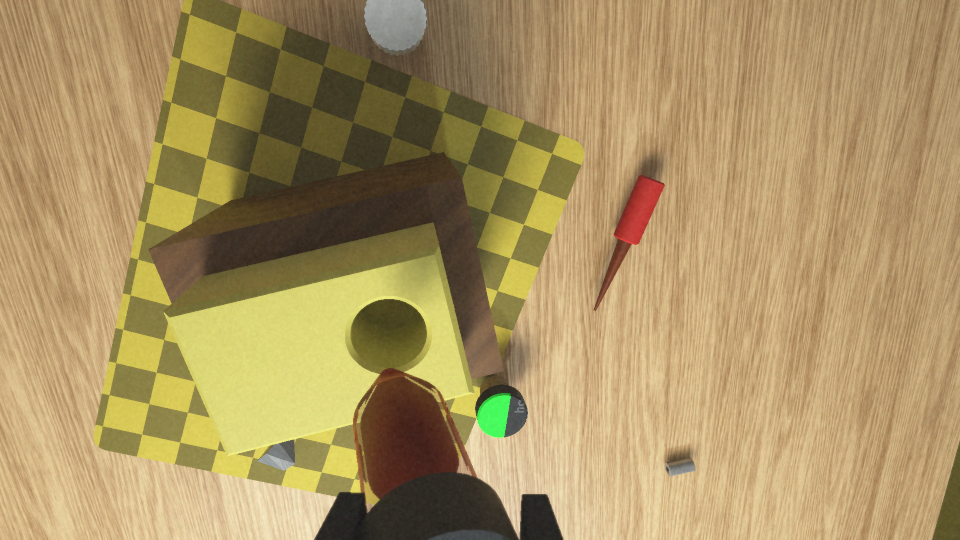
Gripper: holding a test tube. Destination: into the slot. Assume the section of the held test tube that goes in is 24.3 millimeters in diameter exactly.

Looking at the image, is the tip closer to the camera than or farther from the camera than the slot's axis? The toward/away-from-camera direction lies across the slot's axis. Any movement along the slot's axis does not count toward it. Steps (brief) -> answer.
Tip at [389, 377], slot at [388, 336]
Gap along the axis ≈ 18.8 mm
Pushed straight in, it lands at [391, 348]
Its miss has a component of 12.6 px farther from the camera
Scale that way ≈ 2.78 px/mm
Offset = 12.6 / 2.78 = 4.5 mm
Answer: Farther

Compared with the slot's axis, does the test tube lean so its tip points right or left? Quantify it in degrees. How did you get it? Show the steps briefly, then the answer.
Tip at [389, 377]
50 mm back along its center line: [420, 493]
If it were straight, that would be at [383, 495]
The difference has a component of 37.5 px right
At about 4.81 px/mm, that's 37.5 / 4.81 = 7.8 mm
Its rear end leans asin(7.8 / 50) = 9° that way, so its tip points left
Answer: Left, 9°

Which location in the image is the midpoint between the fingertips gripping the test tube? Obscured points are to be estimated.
[443, 523]

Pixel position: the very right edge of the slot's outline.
[427, 337]

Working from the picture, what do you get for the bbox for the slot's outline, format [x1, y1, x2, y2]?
[350, 300, 426, 370]

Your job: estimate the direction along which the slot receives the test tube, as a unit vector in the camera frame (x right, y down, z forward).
[-0.13, -0.31, 0.94]
